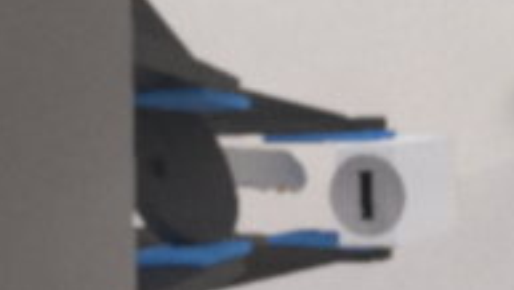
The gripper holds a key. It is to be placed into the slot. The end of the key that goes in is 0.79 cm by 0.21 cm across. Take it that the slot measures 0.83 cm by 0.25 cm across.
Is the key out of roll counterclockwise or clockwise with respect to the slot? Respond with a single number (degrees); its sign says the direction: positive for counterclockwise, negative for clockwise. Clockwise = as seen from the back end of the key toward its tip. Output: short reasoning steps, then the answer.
Across its tip, its midline runs from (298, 168) to (303, 181)
Matched to the slot, that would run from (300, 167) to (300, 181)
So it's rolled about 23° counterclockwise
Final answer: 23
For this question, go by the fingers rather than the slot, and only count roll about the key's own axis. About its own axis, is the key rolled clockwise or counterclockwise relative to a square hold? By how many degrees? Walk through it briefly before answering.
Across its tip, its midline runs from (298, 168) to (303, 181)
Square in the fingers, that would run from (300, 167) to (300, 181)
So it's rolled about 23° counterclockwise
Final answer: counterclockwise, 23°
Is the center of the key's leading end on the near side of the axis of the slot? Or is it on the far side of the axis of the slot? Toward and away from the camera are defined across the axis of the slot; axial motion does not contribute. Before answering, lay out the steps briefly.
Tip at (300, 174), slot at (366, 195)
Gap along the axis ≈ 3.0 mm
Pushed straight in, it lands at (309, 173)
Its miss has a component of 51.6 px to the far side
Scale that way ≈ 5.33 px/mm
Offset = 51.6 / 5.33 = 9.7 mm
Final answer: far side
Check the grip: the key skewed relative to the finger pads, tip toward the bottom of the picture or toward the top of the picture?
down
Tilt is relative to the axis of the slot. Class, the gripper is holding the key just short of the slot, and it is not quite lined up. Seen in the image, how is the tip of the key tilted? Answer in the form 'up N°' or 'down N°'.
down 5°
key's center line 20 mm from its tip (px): (234, 173)
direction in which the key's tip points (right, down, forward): [0.53, 0.01, 0.85]
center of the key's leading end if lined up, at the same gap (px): (358, 197)
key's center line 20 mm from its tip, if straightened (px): (236, 185)
